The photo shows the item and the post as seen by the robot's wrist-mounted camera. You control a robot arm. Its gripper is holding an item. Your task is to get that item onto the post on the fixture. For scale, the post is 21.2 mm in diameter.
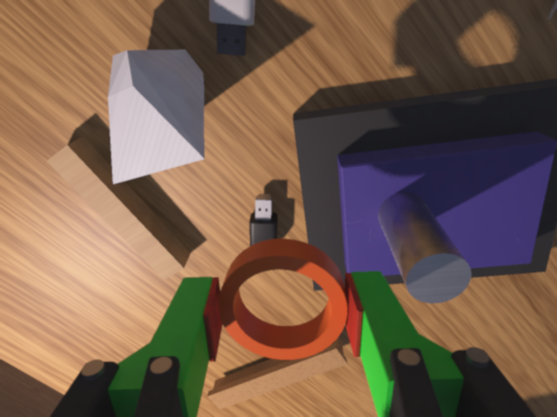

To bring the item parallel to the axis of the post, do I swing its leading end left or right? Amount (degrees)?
left, 1.0 degrees
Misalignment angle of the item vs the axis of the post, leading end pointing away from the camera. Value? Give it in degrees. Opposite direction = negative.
4.3
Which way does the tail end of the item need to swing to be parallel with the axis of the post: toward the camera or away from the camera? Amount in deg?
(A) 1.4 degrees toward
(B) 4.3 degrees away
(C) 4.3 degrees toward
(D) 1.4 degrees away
B
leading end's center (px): x=284, y=290
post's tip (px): x=438, y=279
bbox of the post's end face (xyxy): [406, 253, 471, 303]
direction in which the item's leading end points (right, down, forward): [0.08, -0.40, 0.91]
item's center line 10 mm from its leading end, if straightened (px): x=283, y=311
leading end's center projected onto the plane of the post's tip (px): x=284, y=284
